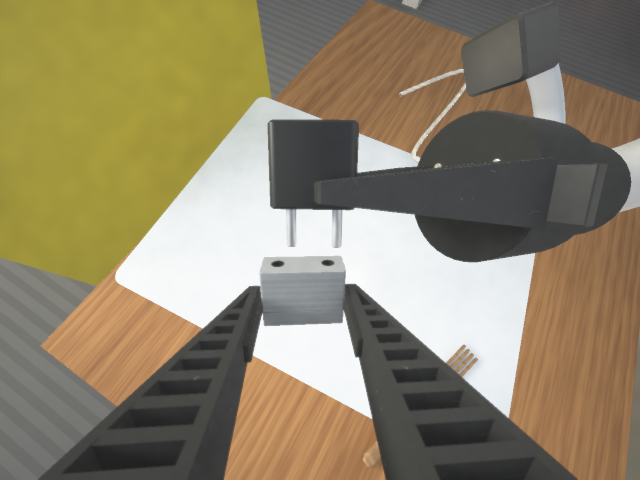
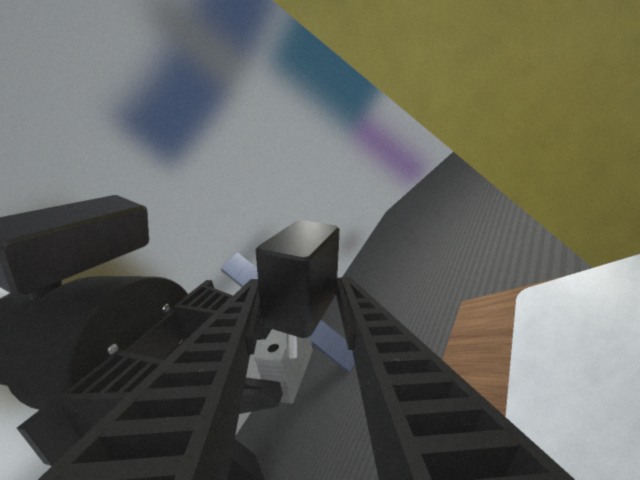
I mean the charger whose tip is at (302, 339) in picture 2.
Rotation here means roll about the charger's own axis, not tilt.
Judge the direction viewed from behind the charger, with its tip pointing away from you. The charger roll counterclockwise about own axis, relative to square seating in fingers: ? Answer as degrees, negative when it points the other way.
-26

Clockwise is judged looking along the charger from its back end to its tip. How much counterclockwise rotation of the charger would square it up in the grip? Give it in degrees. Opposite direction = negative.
26

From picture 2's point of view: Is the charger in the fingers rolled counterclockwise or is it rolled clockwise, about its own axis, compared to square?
Clockwise
